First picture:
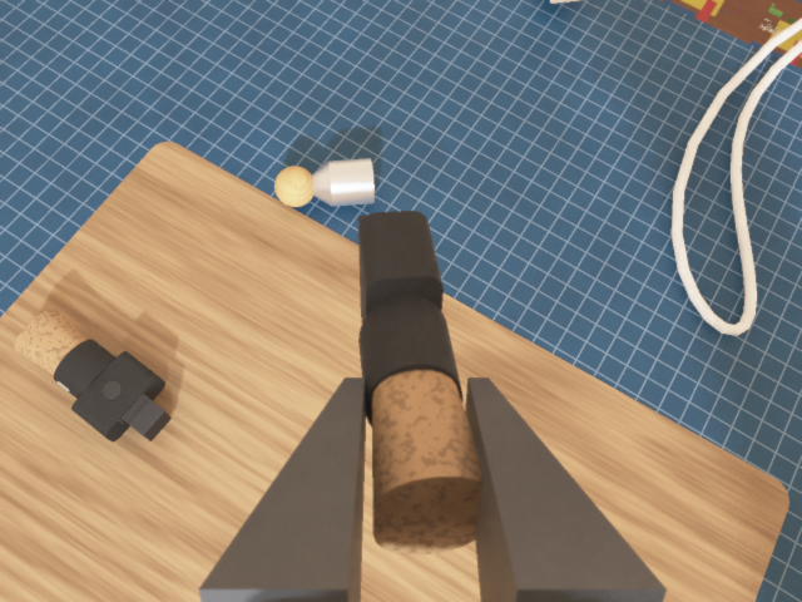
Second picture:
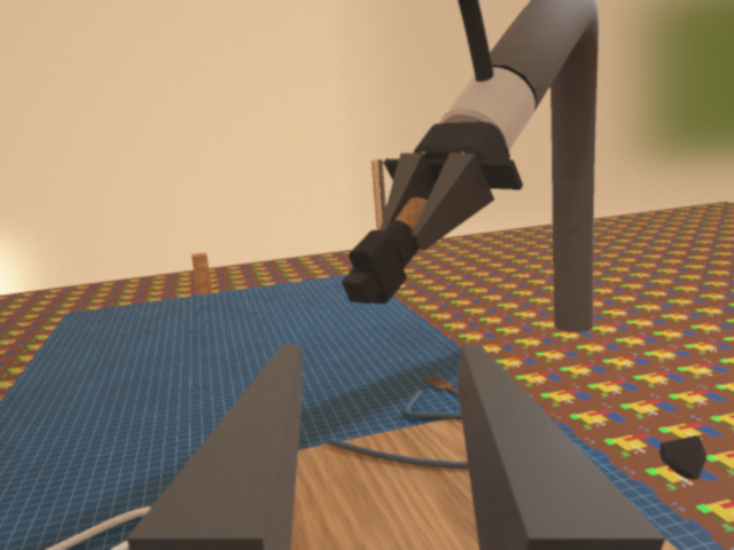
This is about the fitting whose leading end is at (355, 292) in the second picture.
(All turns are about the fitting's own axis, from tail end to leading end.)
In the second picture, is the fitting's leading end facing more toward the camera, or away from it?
Toward
